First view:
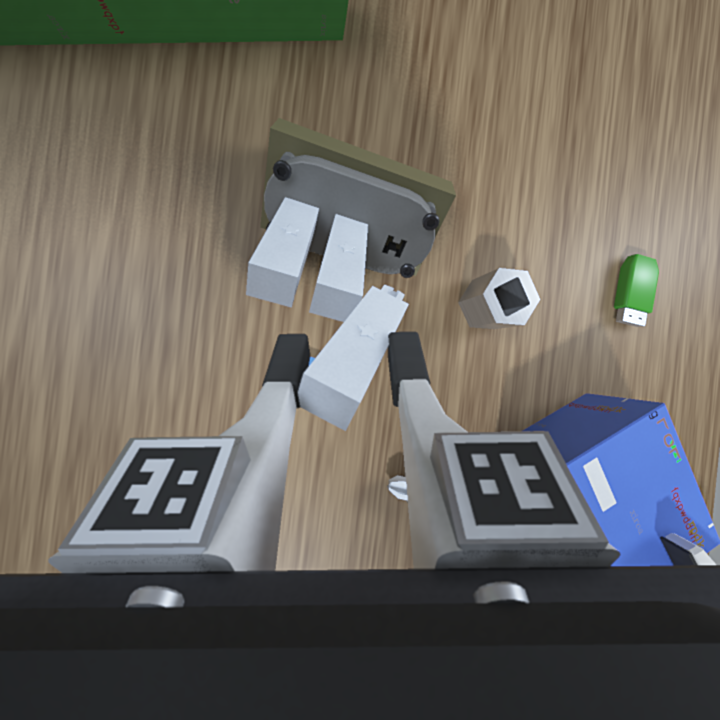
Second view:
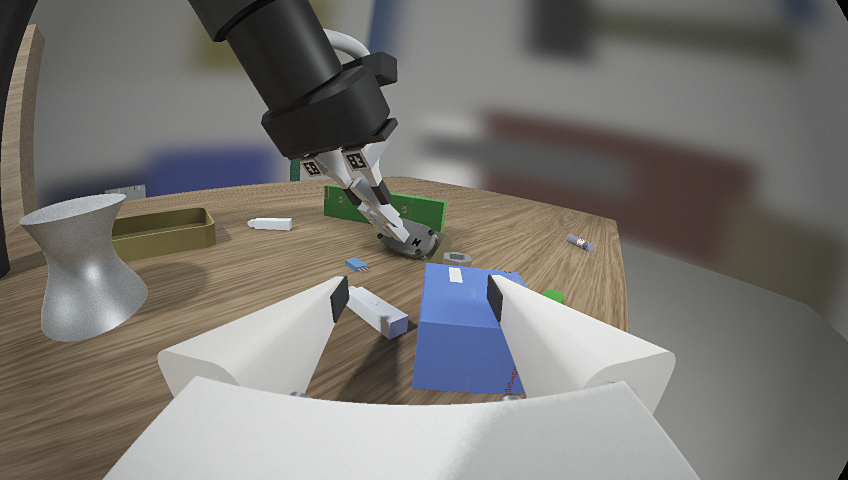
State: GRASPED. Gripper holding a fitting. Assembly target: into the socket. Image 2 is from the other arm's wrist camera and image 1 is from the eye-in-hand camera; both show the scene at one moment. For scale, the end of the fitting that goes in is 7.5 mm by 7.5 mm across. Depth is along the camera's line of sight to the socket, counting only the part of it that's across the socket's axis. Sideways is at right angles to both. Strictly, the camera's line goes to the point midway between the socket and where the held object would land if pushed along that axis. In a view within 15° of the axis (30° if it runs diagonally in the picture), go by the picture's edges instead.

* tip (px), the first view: (393,293)
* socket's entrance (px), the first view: (394,246)
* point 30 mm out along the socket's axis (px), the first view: (394,290)
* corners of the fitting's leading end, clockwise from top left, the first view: (391,287), (399,291), (396,298), (388,294)
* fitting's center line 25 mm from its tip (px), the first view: (370,330)
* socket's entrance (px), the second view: (416,242)
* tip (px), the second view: (401,226)
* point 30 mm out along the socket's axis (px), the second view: (401,224)
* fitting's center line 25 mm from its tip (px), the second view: (381,208)
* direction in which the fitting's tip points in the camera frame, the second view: [0.63, 0.62, 0.47]
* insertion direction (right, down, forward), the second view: [0.45, 0.53, 0.72]
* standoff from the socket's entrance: 29 mm
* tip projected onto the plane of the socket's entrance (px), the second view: (415,243)
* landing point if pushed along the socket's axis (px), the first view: (393,250)

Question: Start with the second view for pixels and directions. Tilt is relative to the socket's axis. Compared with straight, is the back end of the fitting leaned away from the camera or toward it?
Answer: Away from the camera

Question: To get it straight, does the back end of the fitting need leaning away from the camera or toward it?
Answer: Toward the camera

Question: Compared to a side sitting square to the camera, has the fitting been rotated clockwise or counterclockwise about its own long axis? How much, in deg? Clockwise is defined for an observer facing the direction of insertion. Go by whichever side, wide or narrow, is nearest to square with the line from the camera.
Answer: Can't tell exactly from this view: probably between 2.0° clockwise and 39.0° counterclockwise. A closer look or another angle would help.

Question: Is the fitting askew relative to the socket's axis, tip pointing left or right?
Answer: right

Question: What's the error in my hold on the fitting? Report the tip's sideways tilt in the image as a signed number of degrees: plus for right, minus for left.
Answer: 4.1°

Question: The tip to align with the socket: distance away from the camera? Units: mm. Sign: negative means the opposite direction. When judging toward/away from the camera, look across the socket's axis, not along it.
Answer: +1

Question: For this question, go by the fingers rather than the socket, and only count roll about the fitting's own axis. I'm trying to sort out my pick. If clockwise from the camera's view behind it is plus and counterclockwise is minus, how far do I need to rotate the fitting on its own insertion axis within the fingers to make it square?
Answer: -19.8°

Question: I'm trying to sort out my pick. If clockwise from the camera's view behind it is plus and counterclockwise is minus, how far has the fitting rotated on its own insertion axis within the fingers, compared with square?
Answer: 19.8°

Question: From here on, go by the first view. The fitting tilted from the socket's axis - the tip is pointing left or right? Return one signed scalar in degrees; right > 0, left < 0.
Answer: +16.0

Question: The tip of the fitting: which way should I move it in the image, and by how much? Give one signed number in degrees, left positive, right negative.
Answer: 16.0°
